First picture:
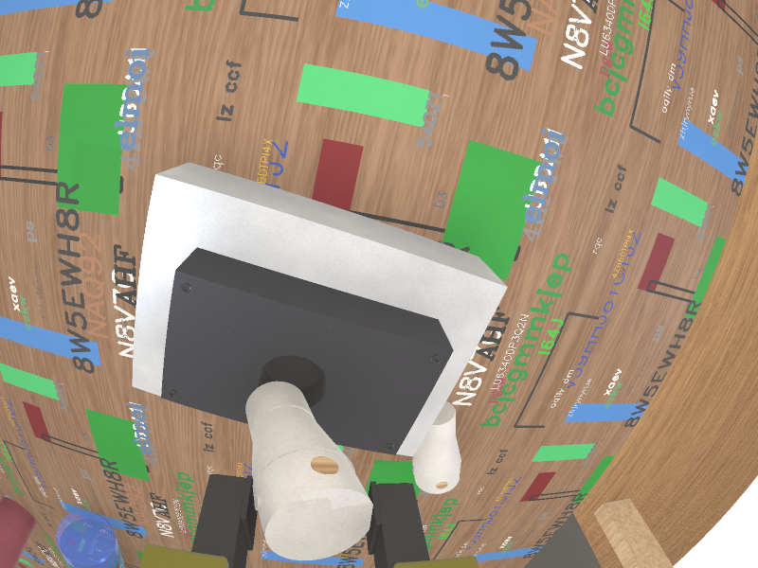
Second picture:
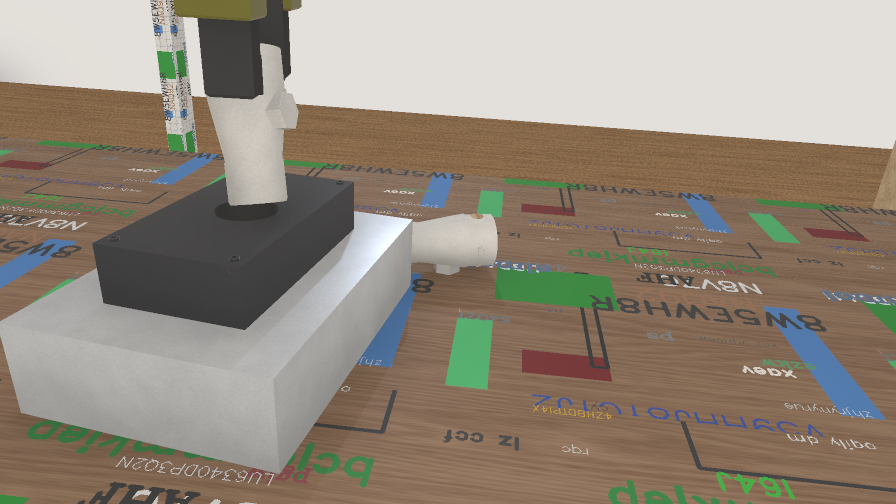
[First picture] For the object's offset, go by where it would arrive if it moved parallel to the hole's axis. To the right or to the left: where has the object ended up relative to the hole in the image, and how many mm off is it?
To the left, 5.6 mm
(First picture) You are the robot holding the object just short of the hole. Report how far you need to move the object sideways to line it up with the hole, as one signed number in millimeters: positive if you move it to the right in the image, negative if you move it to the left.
+5.6 mm
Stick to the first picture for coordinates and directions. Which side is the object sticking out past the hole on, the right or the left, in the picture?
left
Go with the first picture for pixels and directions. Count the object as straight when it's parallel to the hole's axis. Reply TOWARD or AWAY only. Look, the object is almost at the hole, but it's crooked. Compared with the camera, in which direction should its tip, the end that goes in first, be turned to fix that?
TOWARD
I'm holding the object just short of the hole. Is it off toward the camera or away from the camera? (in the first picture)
It's off away from the camera.
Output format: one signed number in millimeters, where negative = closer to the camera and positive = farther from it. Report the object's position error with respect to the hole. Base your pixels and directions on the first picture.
8.3
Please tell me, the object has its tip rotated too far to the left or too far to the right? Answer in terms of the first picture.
Too far to the left.
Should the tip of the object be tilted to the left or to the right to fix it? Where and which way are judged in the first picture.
The tip should be tilted to the right.
